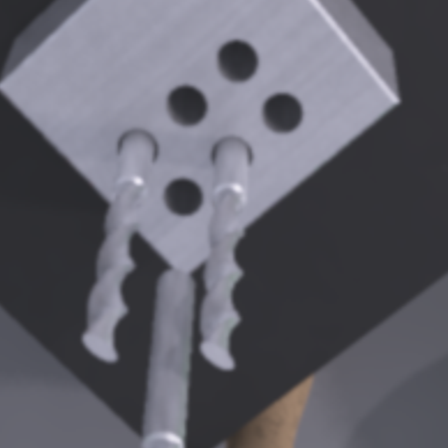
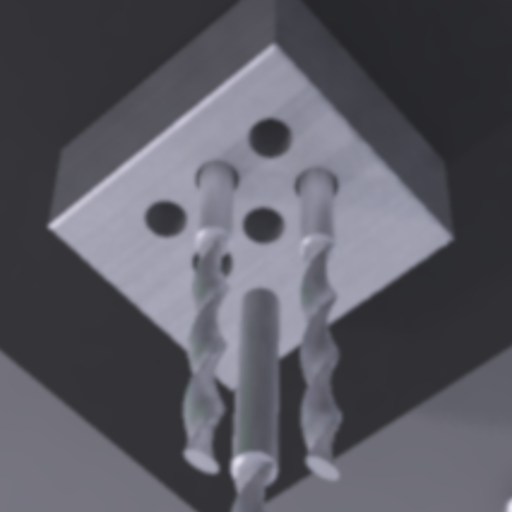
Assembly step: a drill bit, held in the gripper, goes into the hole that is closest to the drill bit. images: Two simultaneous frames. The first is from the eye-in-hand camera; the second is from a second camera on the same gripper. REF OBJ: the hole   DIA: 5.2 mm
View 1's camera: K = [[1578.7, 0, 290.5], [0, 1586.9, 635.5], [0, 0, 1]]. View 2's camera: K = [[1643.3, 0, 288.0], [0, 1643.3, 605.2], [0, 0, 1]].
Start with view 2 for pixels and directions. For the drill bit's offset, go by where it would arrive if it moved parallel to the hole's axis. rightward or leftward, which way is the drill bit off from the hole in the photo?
leftward
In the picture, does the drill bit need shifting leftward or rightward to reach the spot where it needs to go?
It needs shifting rightward.
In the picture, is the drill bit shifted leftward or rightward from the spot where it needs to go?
It's shifted leftward.
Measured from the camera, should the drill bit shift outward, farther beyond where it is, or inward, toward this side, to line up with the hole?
Inward
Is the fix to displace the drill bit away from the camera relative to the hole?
No
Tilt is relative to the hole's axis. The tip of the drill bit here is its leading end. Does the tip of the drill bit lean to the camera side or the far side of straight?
It leans to the far side, by 6°.
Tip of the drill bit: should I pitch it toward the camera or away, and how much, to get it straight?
Toward, 6°
